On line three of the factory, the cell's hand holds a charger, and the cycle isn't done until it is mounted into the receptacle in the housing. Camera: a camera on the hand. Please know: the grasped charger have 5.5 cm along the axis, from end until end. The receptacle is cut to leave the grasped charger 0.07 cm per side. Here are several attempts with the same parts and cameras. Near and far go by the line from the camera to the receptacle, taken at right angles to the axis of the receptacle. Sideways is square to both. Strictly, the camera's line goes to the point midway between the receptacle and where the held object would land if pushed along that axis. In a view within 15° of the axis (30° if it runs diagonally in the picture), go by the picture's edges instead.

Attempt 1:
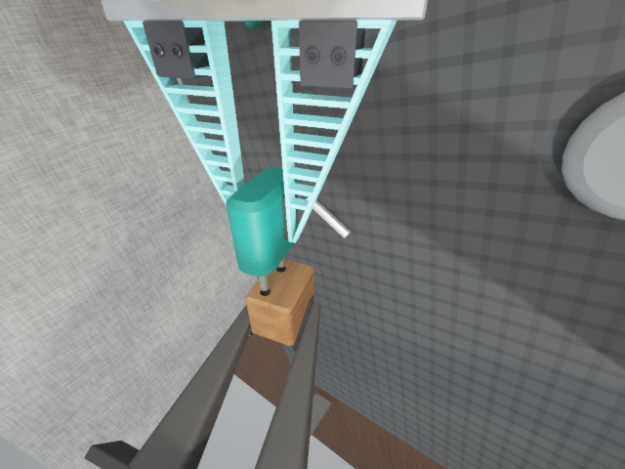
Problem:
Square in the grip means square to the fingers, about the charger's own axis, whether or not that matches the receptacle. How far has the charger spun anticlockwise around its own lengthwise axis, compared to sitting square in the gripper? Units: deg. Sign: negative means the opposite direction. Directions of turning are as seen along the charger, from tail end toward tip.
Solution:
0
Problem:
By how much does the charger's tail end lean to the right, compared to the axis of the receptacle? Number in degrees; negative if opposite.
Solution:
0
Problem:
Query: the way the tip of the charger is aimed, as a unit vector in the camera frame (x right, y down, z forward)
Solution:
[0.00, 0.81, 0.58]

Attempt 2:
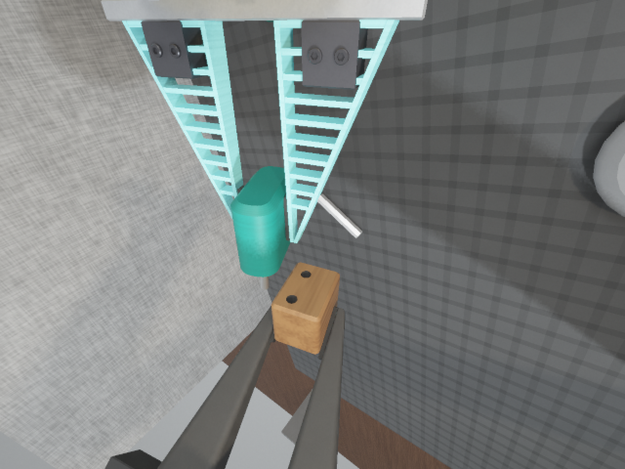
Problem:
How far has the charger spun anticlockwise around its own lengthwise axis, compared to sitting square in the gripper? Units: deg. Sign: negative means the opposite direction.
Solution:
9
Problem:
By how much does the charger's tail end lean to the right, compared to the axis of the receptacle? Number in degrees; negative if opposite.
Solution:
1
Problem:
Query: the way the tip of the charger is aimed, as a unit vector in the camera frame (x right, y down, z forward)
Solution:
[-0.04, 0.78, 0.62]

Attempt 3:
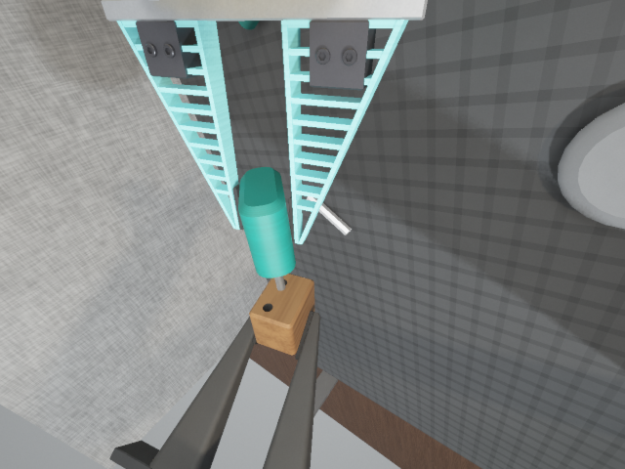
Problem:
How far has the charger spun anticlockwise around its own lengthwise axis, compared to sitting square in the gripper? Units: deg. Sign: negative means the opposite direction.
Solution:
30
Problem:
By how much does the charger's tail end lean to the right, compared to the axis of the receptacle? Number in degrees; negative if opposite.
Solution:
-3
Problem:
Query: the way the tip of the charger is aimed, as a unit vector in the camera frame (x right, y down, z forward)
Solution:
[0.09, 0.79, 0.61]

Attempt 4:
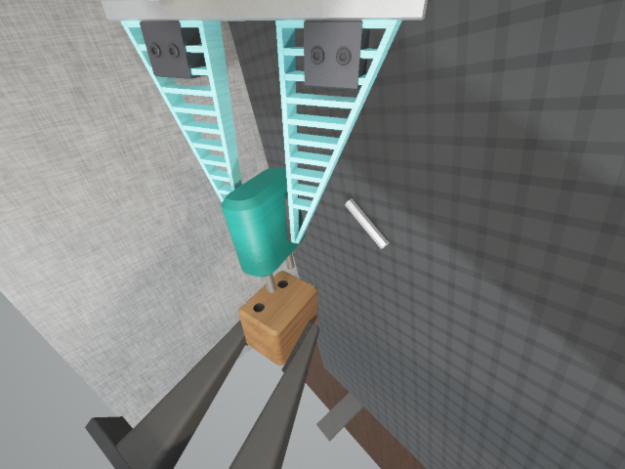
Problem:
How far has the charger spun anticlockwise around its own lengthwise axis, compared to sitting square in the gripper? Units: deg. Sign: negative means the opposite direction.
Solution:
-6
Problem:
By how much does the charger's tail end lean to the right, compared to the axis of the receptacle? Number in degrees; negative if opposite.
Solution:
-5
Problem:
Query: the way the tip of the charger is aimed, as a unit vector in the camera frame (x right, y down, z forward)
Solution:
[0.12, 0.83, 0.54]

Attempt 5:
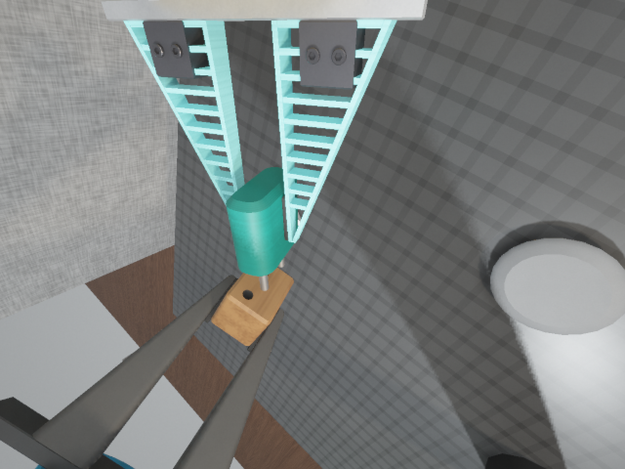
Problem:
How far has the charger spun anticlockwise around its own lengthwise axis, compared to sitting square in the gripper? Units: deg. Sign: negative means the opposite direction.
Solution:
0
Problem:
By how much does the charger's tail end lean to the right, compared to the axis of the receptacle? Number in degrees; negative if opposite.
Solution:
-30
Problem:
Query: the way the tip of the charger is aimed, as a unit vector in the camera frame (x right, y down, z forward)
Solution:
[0.00, 0.81, 0.58]

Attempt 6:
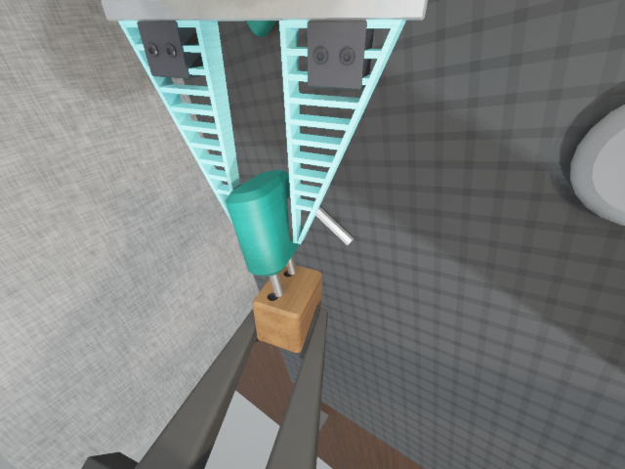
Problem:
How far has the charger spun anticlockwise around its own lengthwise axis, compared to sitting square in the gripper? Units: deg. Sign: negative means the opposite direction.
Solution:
5
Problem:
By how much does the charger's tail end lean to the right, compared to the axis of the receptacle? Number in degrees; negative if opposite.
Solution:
-10
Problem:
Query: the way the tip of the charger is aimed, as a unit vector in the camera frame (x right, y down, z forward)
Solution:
[0.19, 0.89, 0.41]
